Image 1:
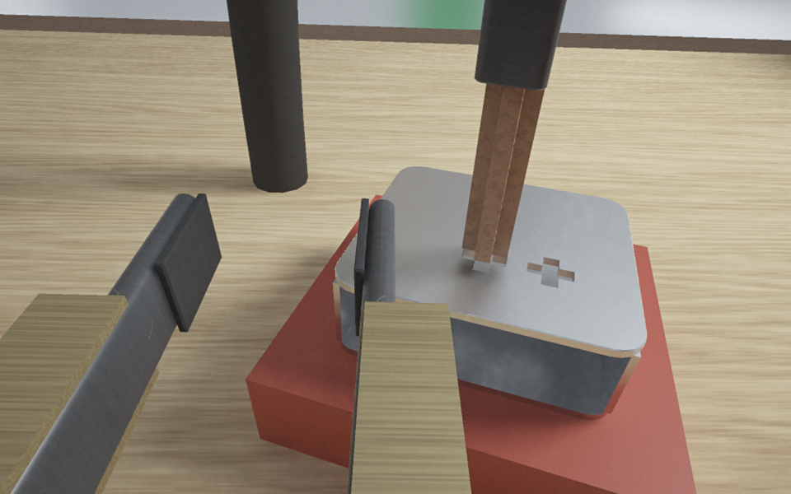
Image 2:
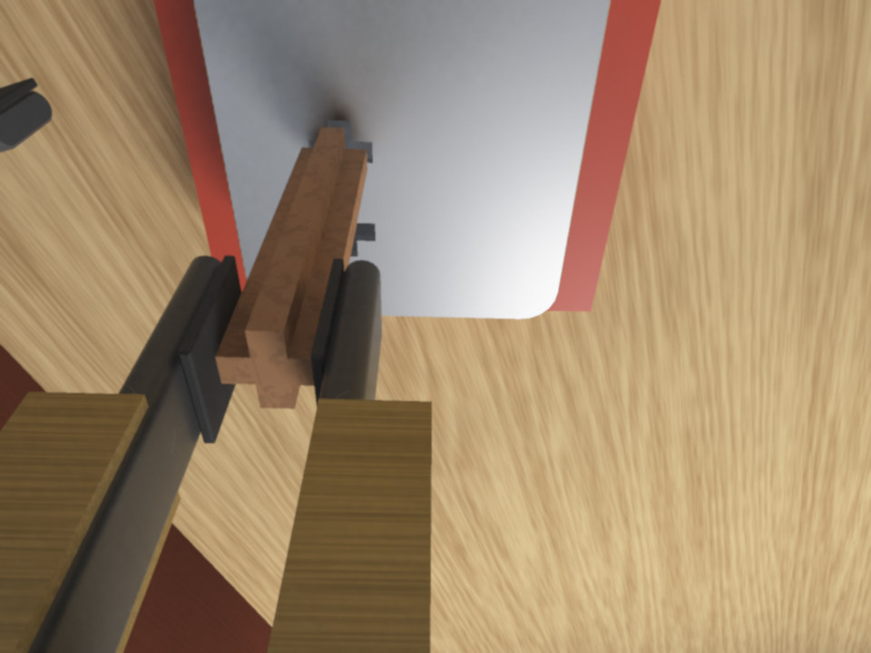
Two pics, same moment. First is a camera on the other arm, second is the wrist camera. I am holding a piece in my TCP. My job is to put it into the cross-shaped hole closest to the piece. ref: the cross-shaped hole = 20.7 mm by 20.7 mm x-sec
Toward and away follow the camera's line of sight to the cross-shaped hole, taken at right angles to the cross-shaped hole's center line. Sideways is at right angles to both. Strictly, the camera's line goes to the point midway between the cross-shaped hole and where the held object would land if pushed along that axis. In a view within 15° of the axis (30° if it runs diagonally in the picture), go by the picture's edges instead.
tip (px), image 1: (485, 248)
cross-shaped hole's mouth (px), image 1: (484, 257)
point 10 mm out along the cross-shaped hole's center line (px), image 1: (487, 240)
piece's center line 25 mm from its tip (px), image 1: (494, 201)
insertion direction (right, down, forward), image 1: [-0.03, 0.80, 0.60]
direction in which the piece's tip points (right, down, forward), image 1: [-0.03, 0.80, 0.60]
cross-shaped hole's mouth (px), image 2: (340, 151)
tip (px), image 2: (334, 158)
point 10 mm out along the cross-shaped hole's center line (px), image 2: (337, 164)
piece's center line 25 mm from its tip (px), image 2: (324, 194)
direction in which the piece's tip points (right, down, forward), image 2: [0.00, -0.62, 0.78]
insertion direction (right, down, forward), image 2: [0.00, -0.62, 0.78]
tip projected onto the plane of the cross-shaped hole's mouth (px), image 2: (337, 151)
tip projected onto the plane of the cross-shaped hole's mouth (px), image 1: (483, 259)

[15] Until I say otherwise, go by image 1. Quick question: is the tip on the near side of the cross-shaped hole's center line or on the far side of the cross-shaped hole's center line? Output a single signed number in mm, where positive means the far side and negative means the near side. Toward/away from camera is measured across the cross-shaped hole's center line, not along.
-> -1.2

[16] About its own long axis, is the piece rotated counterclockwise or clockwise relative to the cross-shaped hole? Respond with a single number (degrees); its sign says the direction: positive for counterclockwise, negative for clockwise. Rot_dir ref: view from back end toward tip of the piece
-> 0

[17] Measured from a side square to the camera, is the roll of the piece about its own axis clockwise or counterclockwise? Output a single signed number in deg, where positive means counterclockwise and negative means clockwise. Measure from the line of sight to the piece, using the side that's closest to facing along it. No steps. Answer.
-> -3
